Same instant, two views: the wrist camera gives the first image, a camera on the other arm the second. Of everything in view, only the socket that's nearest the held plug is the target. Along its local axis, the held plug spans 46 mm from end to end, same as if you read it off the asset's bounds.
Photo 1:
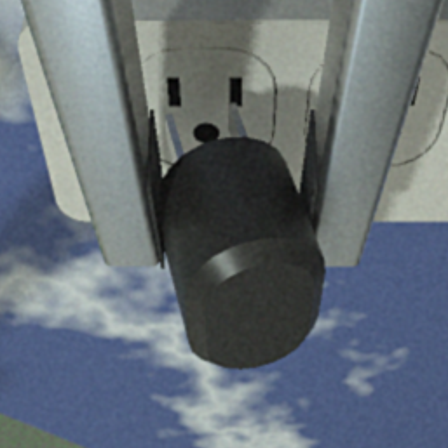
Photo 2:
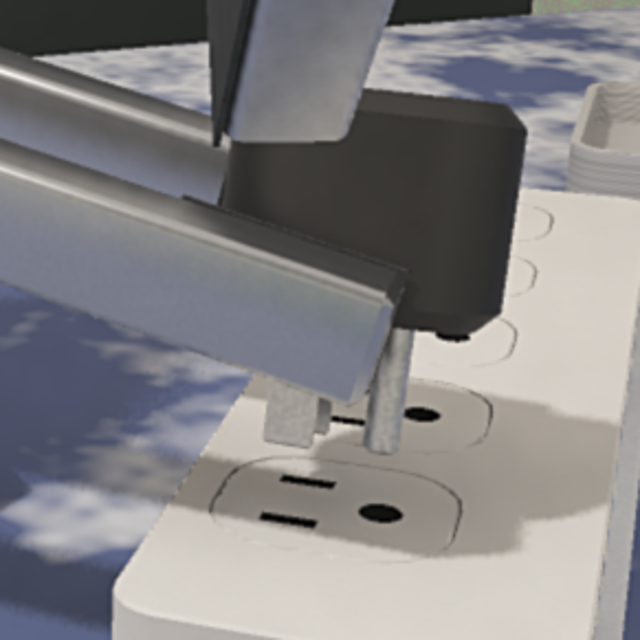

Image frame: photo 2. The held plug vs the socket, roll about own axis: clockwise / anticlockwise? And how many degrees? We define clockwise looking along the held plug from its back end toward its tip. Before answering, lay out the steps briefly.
Across its tip, its midline runs from (273, 434) to (397, 455)
Matched to the socket, that would run from (273, 434) to (397, 455)
So it's rolled about 0°
Final answer: 0 deg
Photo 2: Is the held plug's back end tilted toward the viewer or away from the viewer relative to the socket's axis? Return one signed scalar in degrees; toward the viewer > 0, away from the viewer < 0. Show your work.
If it were straight, the held plug would be seen about 67° from end-on
It's seen about 80° from end-on
Its back end leans 80 - 67 = 13° away from the viewer, so its tip points toward the viewer
Final answer: -13
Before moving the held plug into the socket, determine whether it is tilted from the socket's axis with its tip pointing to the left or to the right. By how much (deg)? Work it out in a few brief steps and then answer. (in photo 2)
Tip at (334, 444)
30 mm back along its center line: (365, 217)
If it were straight, that would be at (349, 225)
The difference has a component of 15.1 px to the right
At about 7.97 px/mm, that's 15.1 / 7.97 = 1.9 mm
Its back end leans asin(1.9 / 30) = 4° that way, so its tip points to the left
Final answer: left, 4 deg
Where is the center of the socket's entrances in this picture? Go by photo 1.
(205, 111)
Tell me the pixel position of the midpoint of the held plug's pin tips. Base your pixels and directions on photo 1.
(201, 139)
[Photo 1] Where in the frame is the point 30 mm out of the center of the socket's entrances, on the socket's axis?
(202, 216)
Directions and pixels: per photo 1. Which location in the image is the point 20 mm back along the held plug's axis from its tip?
(223, 210)
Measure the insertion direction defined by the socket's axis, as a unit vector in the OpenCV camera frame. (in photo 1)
[0.00, -0.82, 0.57]
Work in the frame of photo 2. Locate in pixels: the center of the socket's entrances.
(336, 506)
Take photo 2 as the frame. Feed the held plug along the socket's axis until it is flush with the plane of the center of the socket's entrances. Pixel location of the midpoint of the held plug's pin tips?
(330, 508)
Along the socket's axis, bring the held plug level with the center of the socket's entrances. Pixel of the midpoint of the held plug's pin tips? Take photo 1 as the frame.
(201, 109)
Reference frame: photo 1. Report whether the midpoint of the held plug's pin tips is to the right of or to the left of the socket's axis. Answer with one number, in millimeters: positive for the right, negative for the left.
-0.8
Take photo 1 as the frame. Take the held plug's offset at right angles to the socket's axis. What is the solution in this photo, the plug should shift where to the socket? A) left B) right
B
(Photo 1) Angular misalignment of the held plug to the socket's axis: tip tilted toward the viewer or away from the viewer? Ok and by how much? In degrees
toward, 1 deg
